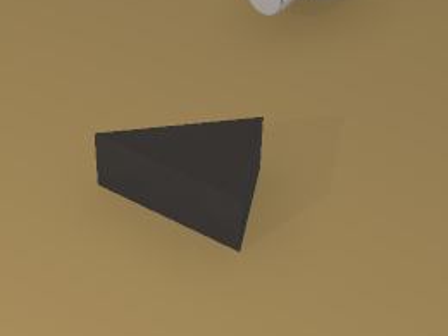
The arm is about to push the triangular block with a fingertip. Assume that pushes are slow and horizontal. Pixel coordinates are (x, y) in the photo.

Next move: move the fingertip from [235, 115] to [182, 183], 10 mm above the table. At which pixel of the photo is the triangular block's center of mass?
[199, 175]

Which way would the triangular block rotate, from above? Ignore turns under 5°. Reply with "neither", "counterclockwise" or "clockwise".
counterclockwise
